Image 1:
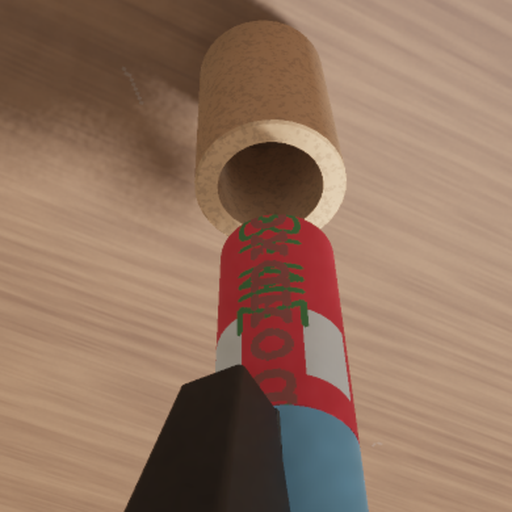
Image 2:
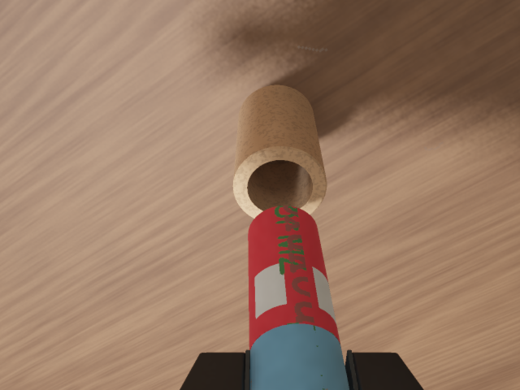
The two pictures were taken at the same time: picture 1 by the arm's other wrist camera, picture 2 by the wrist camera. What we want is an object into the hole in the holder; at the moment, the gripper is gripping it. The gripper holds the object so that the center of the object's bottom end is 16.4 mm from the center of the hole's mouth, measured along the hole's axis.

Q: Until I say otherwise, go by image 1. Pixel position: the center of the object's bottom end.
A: [277, 258]

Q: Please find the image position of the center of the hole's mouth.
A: [270, 187]

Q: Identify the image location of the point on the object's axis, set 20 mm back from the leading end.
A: [282, 374]

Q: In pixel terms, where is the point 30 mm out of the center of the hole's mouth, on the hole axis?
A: [282, 335]

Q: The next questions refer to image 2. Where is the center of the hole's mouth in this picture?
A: [279, 188]

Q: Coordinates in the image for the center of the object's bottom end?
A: [282, 233]

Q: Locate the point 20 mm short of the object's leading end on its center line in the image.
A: [290, 304]

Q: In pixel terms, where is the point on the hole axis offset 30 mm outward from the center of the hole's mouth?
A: [285, 279]

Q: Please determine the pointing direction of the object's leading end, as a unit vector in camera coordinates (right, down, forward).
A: [-0.03, -0.55, 0.83]

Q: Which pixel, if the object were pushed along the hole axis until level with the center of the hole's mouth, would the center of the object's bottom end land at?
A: [280, 188]

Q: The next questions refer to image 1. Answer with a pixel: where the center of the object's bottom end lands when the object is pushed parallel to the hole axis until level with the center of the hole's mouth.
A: [270, 186]

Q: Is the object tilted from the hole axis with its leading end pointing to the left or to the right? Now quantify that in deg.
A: 1 deg right

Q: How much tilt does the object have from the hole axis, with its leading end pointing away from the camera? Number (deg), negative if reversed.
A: 1

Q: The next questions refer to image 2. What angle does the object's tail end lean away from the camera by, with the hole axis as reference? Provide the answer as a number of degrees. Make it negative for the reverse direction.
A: -1
